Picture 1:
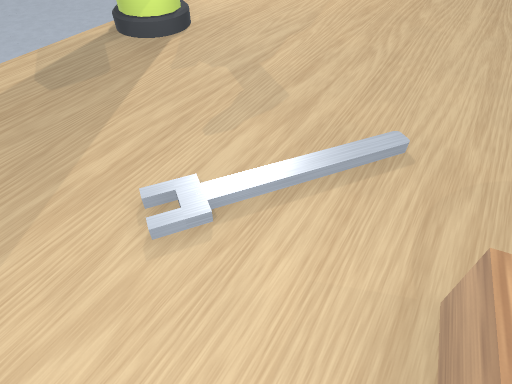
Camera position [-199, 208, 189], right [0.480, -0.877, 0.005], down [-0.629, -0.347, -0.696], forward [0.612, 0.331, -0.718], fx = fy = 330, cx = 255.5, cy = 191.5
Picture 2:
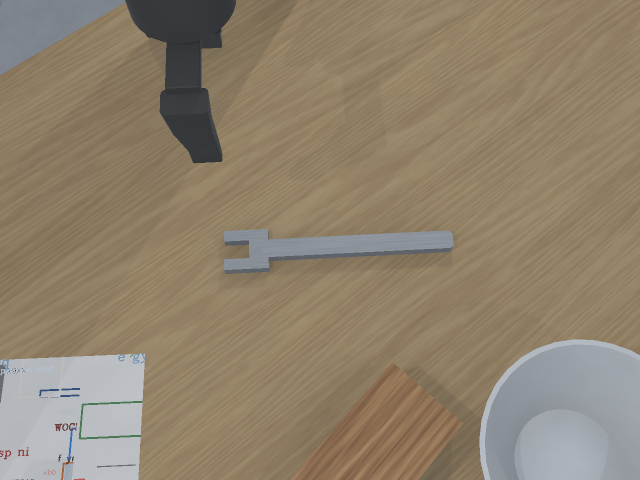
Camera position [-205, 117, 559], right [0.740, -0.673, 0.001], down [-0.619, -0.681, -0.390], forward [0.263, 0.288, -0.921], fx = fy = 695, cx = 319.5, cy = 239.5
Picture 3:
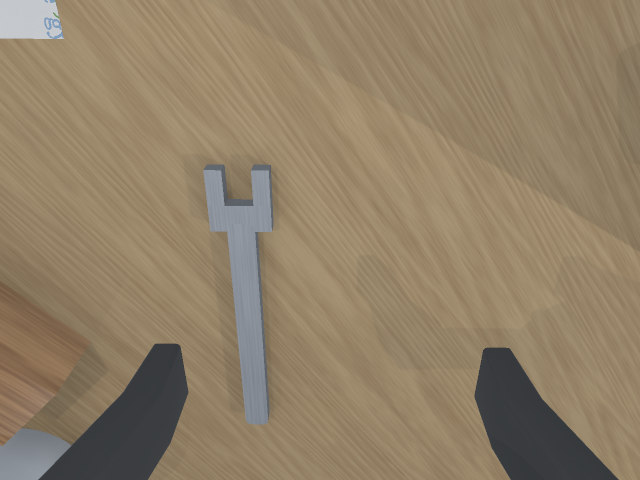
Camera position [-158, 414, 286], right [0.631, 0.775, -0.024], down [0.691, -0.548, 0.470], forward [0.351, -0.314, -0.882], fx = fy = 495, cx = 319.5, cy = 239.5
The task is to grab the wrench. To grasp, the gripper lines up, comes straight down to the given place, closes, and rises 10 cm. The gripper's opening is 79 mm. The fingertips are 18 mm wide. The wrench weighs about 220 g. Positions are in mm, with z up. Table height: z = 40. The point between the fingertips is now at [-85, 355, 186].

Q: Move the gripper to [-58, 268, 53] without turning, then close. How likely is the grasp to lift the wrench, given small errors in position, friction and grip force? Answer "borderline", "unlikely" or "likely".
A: unlikely

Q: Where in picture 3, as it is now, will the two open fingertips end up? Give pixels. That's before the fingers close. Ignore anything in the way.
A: [176, 307] and [311, 309]

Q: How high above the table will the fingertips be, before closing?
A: 13 mm

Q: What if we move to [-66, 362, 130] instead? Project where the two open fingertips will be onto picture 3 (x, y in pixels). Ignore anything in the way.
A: [273, 288] and [483, 290]

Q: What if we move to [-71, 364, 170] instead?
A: [253, 350] and [516, 353]
